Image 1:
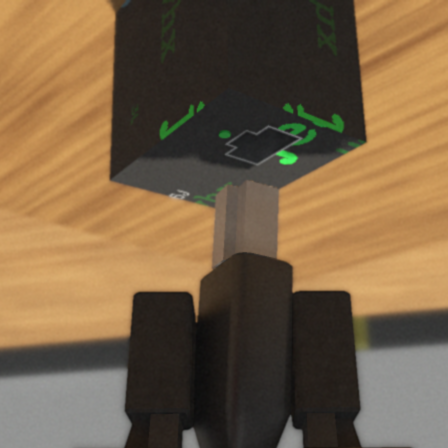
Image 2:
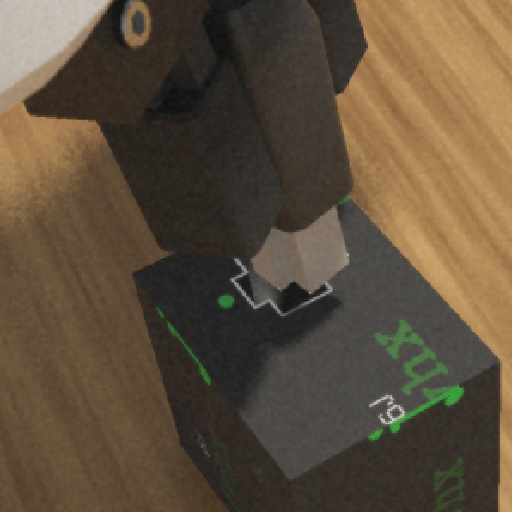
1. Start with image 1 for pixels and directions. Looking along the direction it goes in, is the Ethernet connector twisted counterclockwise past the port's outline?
Yes.
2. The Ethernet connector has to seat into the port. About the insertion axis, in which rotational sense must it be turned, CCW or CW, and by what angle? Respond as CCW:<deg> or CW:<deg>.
CW:11
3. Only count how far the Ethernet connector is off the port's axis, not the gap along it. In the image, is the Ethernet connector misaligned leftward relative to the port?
Yes
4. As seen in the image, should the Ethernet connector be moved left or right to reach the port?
Right
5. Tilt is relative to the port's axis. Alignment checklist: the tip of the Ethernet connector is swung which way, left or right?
right
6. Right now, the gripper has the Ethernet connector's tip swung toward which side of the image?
Right
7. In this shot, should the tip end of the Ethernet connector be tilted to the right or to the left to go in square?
It should be tilted to the left.
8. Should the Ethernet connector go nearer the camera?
Yes
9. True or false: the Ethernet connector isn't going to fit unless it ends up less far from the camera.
True
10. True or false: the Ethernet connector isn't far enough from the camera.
False
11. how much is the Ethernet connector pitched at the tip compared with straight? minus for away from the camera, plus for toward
-3°
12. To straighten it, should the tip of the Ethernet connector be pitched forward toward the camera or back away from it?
The tip should be pitched forward toward the camera.
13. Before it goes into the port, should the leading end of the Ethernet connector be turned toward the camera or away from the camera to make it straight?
toward
